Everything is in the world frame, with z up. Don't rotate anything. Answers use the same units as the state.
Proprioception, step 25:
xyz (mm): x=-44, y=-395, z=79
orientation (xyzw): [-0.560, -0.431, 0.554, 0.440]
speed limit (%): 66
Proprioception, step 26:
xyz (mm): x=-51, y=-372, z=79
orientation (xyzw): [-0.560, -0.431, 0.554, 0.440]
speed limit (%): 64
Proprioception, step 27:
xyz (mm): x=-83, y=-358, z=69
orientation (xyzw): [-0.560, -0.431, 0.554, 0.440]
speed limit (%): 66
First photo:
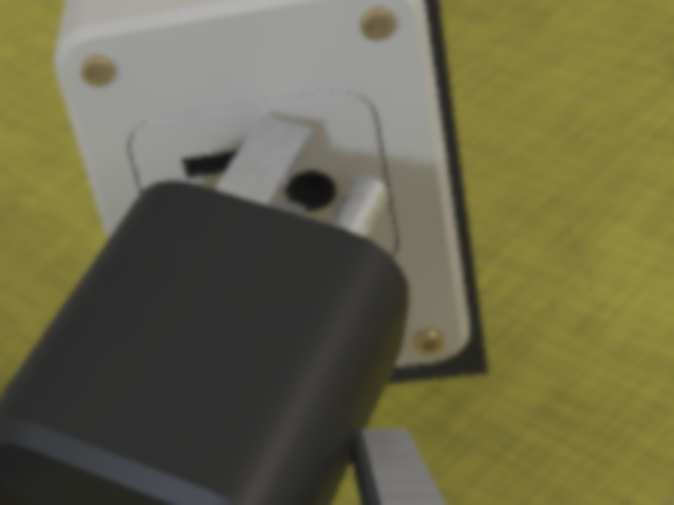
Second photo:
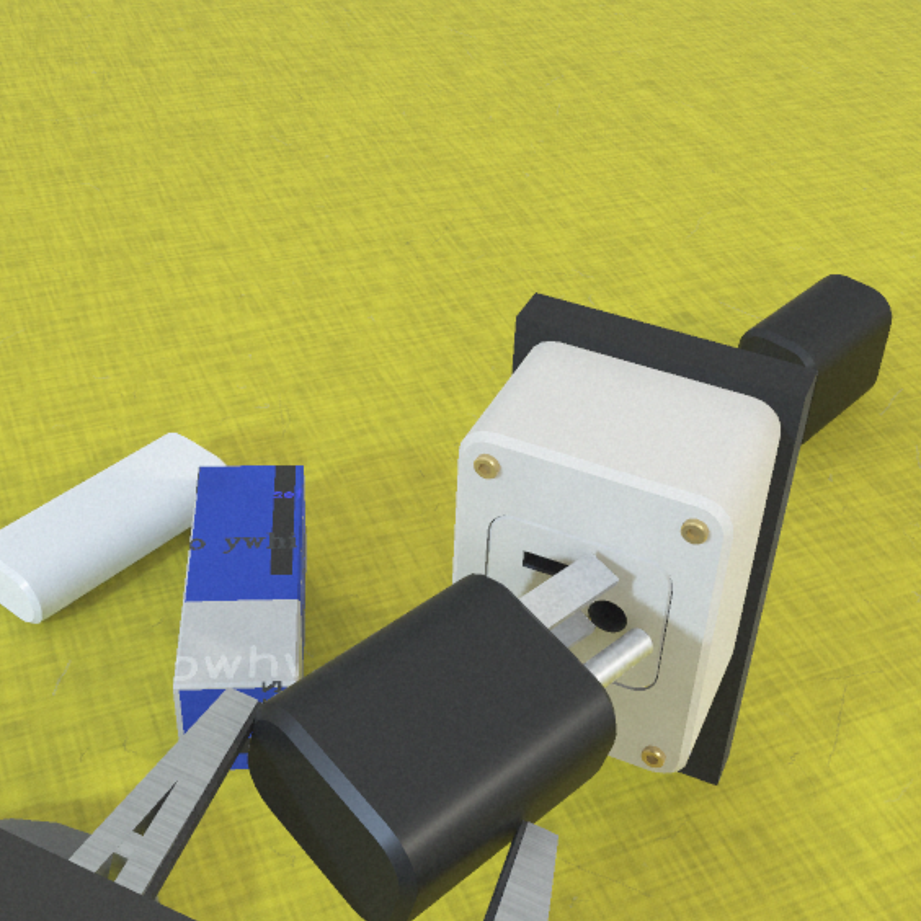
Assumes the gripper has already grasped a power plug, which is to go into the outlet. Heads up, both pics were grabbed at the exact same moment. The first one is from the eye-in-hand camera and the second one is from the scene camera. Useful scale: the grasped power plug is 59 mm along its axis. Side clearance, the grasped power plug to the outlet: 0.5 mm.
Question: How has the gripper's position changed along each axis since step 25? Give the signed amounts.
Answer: x=-39, y=37, z=-10
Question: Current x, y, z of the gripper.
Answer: x=-83, y=-358, z=69
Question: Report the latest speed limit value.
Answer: 66%
